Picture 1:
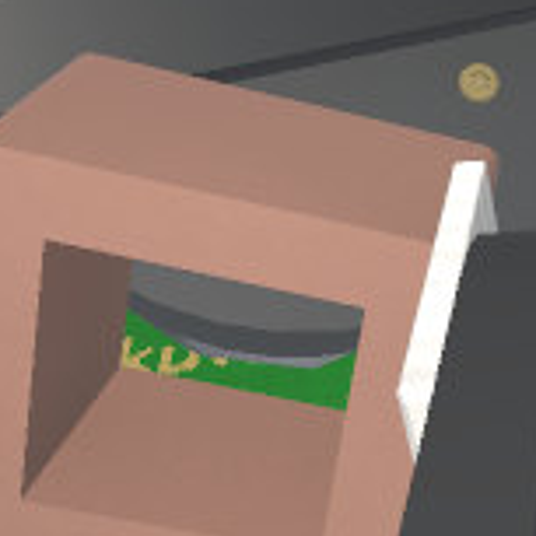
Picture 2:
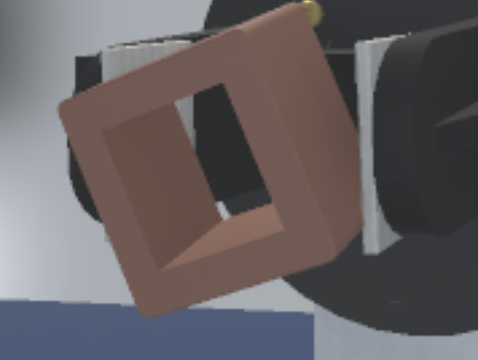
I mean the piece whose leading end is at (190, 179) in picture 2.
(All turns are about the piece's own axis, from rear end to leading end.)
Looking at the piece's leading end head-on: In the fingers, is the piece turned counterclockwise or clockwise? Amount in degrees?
Counterclockwise, 18.5°
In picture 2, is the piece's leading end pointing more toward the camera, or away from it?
Toward
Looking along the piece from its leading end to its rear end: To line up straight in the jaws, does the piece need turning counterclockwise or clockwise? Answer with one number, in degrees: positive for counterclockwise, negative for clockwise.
-18.5
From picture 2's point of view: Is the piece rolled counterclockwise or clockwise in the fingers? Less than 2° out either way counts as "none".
Counterclockwise
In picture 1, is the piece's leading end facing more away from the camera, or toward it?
Away
